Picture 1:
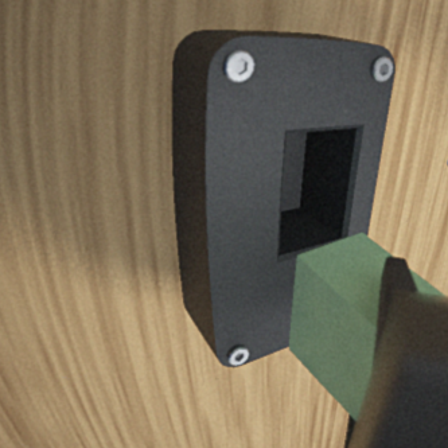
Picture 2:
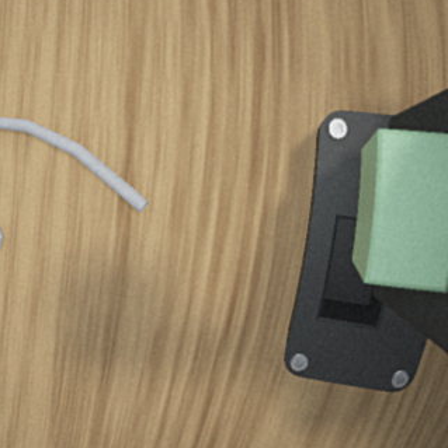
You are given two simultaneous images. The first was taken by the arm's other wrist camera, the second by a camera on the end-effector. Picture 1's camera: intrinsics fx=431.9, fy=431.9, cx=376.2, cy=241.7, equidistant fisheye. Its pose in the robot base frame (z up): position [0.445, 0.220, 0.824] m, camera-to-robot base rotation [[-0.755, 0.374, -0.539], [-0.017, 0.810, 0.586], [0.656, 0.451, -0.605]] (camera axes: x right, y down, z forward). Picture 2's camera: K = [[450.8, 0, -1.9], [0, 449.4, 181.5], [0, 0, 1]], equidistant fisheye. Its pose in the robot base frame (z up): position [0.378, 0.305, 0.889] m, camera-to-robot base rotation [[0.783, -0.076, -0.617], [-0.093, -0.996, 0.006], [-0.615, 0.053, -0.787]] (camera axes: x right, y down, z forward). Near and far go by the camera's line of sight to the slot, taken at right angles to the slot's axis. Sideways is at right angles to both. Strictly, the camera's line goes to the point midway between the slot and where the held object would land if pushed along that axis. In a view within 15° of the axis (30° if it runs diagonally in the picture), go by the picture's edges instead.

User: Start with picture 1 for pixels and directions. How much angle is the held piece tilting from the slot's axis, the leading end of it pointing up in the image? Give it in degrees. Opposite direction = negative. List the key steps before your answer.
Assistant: Leading end at (321, 291)
10 mm back along its center line: (348, 316)
If it were straight, that would be at (347, 314)
The difference has a component of 1.2 px down in the image
At about 4.4 px/mm, that's 1.2 / 4.4 = 0.3 mm
Its rear end leans asin(0.3 / 10) = 2° that way, so its leading end points up in the image
=> 2
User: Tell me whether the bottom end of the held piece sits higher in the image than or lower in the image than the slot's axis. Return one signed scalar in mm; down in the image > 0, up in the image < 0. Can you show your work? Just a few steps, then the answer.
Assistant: Leading end at (321, 291), slot at (319, 193)
Gap along the axis ≈ 9.4 mm
Pushed straight in, it lands at (300, 271)
Its miss has a component of 73.4 px down in the image
Scale that way ≈ 4.13 px/mm
Offset = 73.4 / 4.13 = 17.8 mm
=> 17.8
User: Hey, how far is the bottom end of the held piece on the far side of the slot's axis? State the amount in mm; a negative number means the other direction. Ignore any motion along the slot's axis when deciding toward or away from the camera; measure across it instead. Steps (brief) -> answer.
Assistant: Picture 1: leading end at (321, 291), slot at (319, 193)
Picture 2: leading end at (389, 207), slot at (360, 274)
Let g be the gap along the axis, d the offset away from picture 1's camera, and s the offset downward in picture 1
s ≈ 17.8 mm
In picture 1 it looks 13.1 mm out along the axis: 0.68 g + 0.73 d - 0.09 s = 13.1
In picture 2 it looks -11.0 mm out along the axis: 0.28 g - 0.95 d - 0.15 s = -11.0
Solving: g = 9.3 mm, d = 11.5 mm
=> 11.5
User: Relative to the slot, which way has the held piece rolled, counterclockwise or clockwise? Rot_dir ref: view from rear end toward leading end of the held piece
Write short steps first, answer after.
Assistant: Across its leading end, its midline runs from (293, 303) to (348, 280)
Matched to the slot, that would run from (293, 302) to (347, 280)
So it's rolled about 2° counterclockwise
=> counterclockwise
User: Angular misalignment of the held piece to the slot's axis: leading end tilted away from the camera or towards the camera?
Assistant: towards
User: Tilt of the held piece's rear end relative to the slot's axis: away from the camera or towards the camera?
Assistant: away
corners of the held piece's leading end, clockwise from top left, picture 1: (297, 255), (357, 234), (340, 319), (289, 343)
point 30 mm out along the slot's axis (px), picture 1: (410, 253)
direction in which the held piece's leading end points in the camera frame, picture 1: [-0.68, -0.51, 0.53]
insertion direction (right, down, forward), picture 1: [-0.66, -0.45, 0.60]
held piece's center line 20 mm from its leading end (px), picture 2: (401, 208)
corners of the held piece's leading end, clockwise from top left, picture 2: (364, 152), (419, 157), (410, 262), (355, 256)
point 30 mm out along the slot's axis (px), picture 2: (373, 305)
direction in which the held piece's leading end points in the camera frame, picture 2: [0.65, 0.04, 0.76]
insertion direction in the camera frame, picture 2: [0.62, -0.05, 0.79]
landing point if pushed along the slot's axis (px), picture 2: (383, 204)
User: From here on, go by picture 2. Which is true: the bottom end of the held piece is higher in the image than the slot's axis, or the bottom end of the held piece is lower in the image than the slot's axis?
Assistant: higher
